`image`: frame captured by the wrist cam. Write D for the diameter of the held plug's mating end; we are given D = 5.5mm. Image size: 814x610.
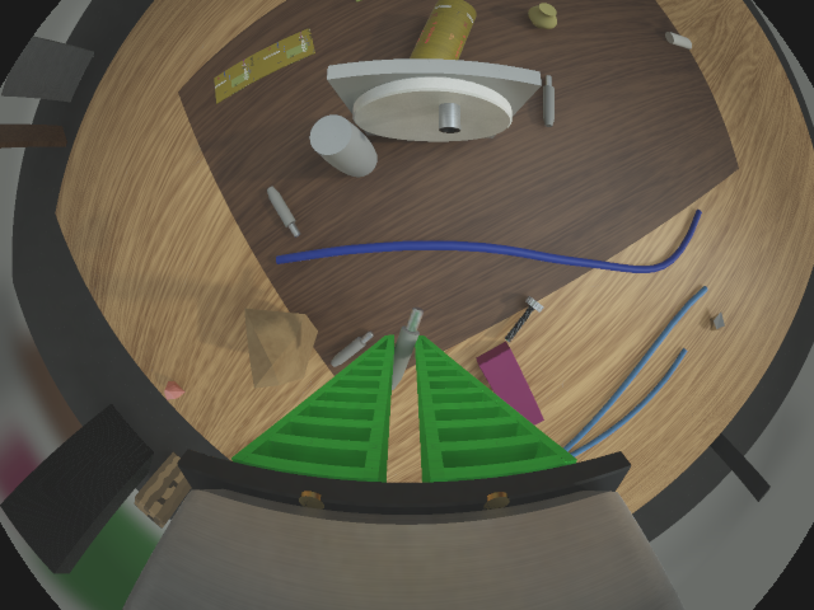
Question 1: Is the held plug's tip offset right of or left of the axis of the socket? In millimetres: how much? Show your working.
Tip at (418, 308), socket at (449, 130)
Gap along the axis ≈ 80.4 mm
Pushed straight in, it lands at (420, 123)
Its miss has a component of 29.0 px left
Scale that way ≈ 2.33 px/mm
Offset = 29.0 / 2.33 = 12.4 mm
Answer: 12.4 mm left
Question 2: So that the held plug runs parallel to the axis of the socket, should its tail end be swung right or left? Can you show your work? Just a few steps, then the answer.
Tip at (418, 308)
30 mm back along its center line: (397, 364)
If it were straight, that would be at (417, 368)
The difference has a component of 19.5 px left
At about 2.09 px/mm, that's 19.5 / 2.09 = 9.3 mm
Its tail end leans asin(9.3 / 30) = 18° that way, so its tip points right
Answer: right
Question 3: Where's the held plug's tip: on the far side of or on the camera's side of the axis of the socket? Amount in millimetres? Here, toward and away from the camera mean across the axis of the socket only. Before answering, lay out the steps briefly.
Tip at (418, 308), socket at (449, 130)
Gap along the axis ≈ 80.4 mm
Pushed straight in, it lands at (420, 123)
Its miss has a component of 6.5 px towards the camera
Scale that way ≈ 0.7 px/mm
Offset = 6.5 / 0.7 = 9.3 mm
Answer: 9.3 mm to the camera's side
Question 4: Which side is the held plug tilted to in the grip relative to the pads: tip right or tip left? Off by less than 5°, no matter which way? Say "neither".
right
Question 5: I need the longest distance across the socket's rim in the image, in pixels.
14
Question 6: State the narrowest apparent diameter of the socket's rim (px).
4
